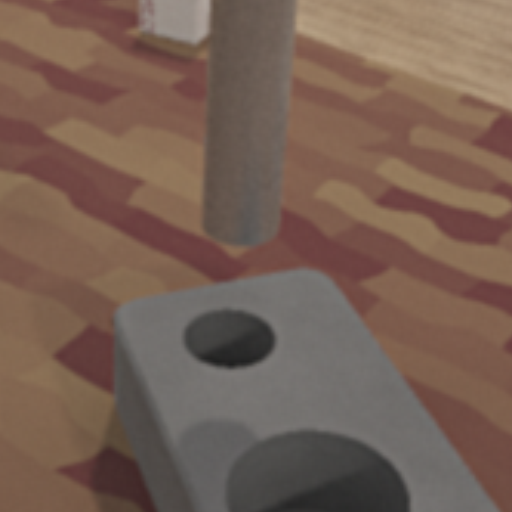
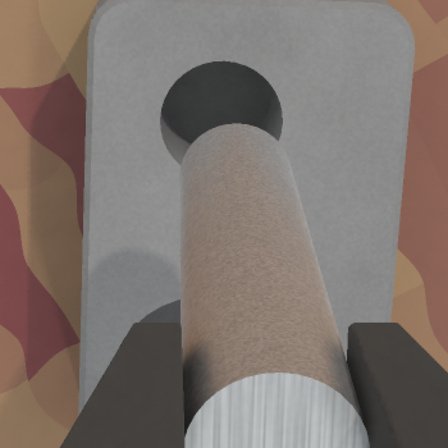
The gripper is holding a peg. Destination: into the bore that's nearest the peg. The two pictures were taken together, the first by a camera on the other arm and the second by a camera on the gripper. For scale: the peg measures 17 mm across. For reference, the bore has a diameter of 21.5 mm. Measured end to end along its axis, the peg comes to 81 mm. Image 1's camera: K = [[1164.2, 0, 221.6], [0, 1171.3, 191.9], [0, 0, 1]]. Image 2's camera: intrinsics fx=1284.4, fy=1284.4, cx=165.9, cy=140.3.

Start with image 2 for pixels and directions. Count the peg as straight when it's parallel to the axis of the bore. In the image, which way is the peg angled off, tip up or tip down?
Tip up
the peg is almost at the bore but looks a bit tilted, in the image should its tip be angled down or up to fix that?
its tip should be angled down.
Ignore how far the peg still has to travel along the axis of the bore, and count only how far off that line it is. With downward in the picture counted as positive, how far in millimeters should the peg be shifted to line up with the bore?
-1 mm
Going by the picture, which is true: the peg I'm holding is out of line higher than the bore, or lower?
lower
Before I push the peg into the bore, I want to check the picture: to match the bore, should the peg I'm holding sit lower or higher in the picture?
higher
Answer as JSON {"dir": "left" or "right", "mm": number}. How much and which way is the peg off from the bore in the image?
{"dir": "right", "mm": 1}
